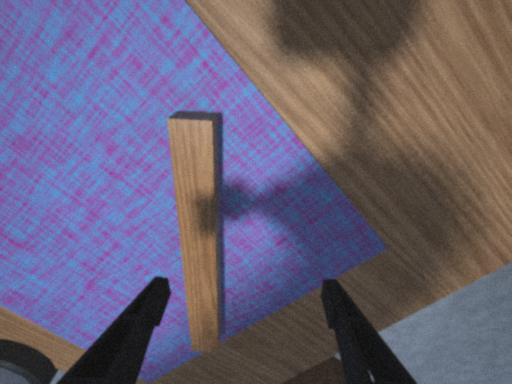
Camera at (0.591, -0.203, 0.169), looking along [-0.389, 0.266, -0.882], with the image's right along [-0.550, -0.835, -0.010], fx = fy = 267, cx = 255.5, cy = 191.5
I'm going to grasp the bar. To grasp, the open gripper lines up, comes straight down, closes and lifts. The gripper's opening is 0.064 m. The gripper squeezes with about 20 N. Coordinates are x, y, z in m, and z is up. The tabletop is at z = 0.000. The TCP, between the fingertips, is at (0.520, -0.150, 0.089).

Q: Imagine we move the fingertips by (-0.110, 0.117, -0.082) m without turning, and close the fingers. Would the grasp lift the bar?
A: Yes

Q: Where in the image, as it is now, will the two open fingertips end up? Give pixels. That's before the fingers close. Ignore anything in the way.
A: (180, 334) and (246, 335)

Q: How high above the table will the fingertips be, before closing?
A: 0.007 m
